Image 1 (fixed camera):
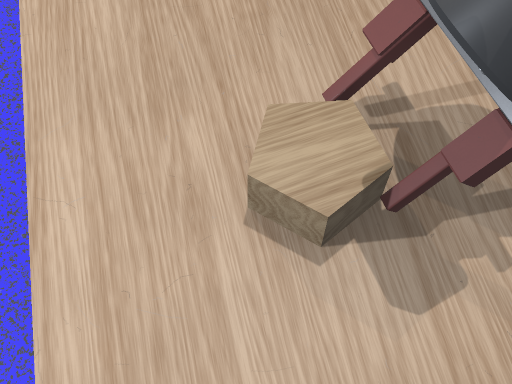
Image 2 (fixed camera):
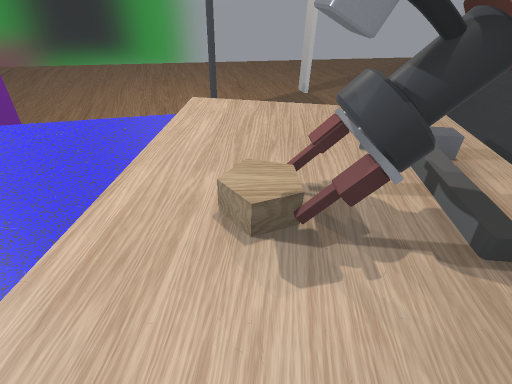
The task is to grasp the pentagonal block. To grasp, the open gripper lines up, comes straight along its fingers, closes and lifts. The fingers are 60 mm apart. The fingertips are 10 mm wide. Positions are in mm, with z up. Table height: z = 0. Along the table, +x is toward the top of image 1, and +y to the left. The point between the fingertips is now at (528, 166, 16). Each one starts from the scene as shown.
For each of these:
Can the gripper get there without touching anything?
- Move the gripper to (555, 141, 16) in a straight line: Yes
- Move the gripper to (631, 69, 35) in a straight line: Yes
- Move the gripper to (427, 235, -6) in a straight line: No
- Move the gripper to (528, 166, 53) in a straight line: Yes
